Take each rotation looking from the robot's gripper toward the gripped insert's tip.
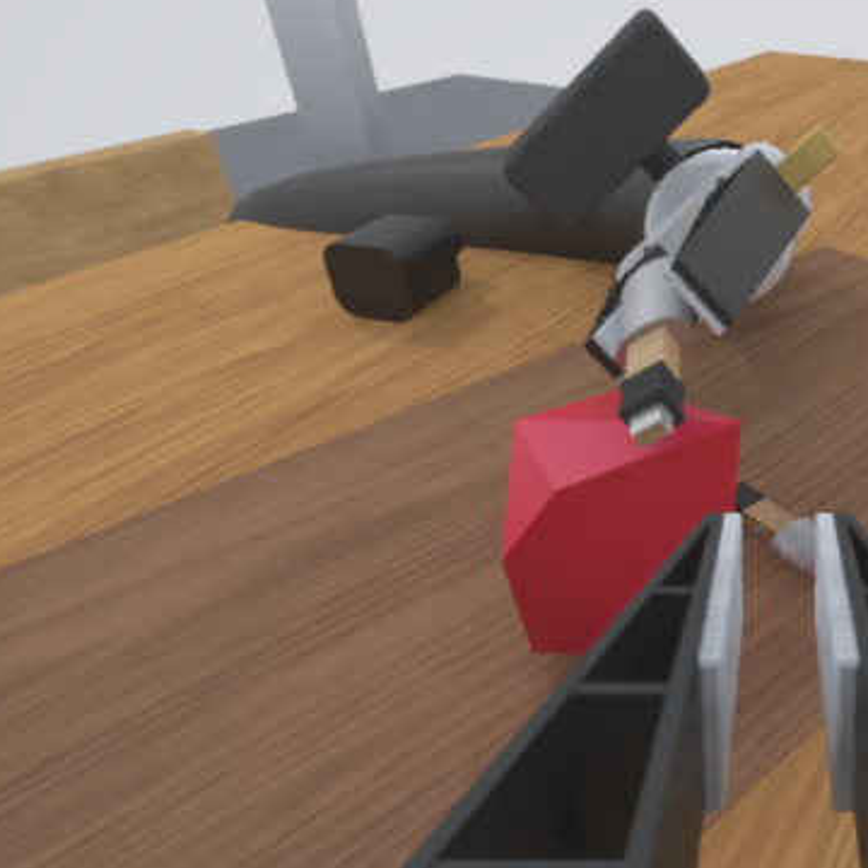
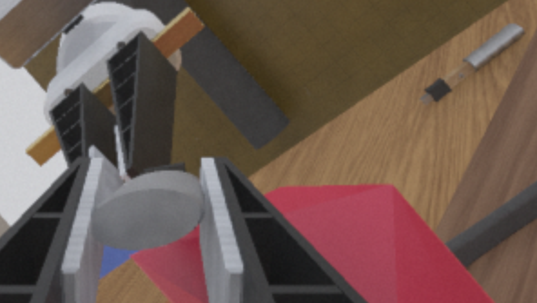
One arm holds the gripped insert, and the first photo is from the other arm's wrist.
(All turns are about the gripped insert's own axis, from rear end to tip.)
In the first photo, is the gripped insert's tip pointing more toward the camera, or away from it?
toward
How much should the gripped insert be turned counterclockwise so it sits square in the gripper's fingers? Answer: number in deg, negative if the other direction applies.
-10
